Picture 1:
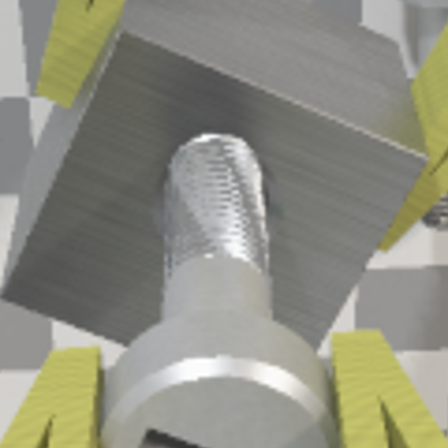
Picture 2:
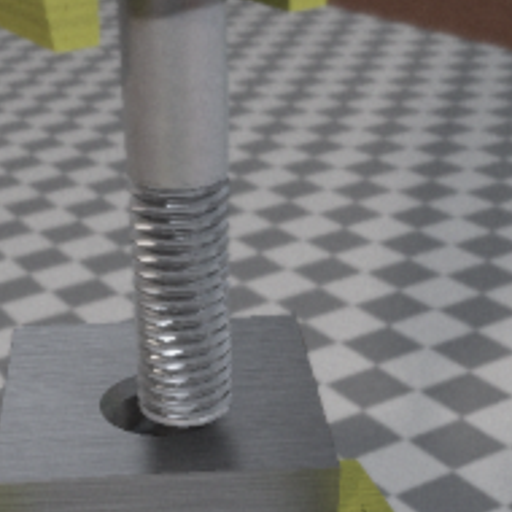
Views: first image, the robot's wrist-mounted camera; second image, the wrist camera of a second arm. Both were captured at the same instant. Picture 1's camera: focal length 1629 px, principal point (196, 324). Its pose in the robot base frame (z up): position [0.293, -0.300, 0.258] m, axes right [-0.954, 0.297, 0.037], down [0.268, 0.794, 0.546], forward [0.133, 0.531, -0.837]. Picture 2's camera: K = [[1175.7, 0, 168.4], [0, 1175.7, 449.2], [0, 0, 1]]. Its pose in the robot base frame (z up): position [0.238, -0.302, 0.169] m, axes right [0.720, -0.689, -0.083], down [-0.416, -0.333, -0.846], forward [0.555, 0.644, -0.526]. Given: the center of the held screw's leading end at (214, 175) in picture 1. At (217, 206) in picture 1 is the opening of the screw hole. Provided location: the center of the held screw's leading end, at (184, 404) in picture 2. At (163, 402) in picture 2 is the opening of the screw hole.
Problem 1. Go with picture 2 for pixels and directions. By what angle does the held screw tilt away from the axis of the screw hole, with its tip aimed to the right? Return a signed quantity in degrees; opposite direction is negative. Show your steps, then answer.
Tip at (184, 404)
30 mm back along its center line: (176, 122)
If it were straight, that would be at (176, 122)
The difference has a component of 0.0 px to the left
At about 10.89 px/mm, that's 0.0 / 10.89 = 0.0 mm
Its back end leans asin(0.0 / 30) = 0° that way
So: 0

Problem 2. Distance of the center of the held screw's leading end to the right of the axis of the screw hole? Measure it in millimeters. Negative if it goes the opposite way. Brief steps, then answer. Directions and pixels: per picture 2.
Tip at (184, 404), screw hole at (163, 402)
Gap along the axis ≈ 2.0 mm
Pushed straight in, it lands at (185, 420)
Its miss has a component of 21.2 px to the right
Scale that way ≈ 9.27 px/mm
Offset = 21.2 / 9.27 = 2.3 mm
So: 2.3

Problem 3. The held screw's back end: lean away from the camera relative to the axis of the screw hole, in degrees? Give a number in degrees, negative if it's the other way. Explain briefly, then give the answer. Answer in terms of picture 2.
Tip at (184, 404)
30 mm back along its center line: (176, 122)
If it were straight, that would be at (176, 122)
The difference has a component of 0.0 px nearer to the camera
At about 3.29 px/mm, that's 0.0 / 3.29 = 0.0 mm
Its back end leans asin(0.0 / 30) = 0° that way
So: 0

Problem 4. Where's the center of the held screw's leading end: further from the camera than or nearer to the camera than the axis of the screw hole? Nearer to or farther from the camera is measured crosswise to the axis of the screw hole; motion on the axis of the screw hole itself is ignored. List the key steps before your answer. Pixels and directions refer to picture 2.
Picture 2: tip at (184, 404), screw hole at (163, 402)
Picture 1: tip at (214, 175), screw hole at (217, 206)
Let g be the gap along the axis, d the offset away from picture 2's camera, and s the offset to the right in picture 2
s ≈ 2.3 mm
In picture 2 it looks -0.3 mm out along the axis: 0.86 g + 0.5 d - 0.01 s = -0.3
In picture 1 it looks -3.2 mm out along the axis: 0.46 g + 0.79 d - 0.4 s = -3.2
Solving: g = 2.0 mm, d = -4.1 mm
So: nearer

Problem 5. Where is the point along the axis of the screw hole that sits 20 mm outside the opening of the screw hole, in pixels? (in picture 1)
(219, 301)

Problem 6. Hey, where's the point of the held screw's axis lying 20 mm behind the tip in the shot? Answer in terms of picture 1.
(216, 269)

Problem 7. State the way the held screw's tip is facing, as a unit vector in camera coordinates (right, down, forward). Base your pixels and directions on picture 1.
[0.00, -0.52, 0.85]

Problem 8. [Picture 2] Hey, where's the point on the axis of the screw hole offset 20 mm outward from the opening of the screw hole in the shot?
(156, 229)

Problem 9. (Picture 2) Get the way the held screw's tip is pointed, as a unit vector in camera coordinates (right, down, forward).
[0.03, 0.84, 0.54]

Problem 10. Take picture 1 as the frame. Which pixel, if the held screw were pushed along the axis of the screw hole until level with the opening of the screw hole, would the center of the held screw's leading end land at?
(214, 166)
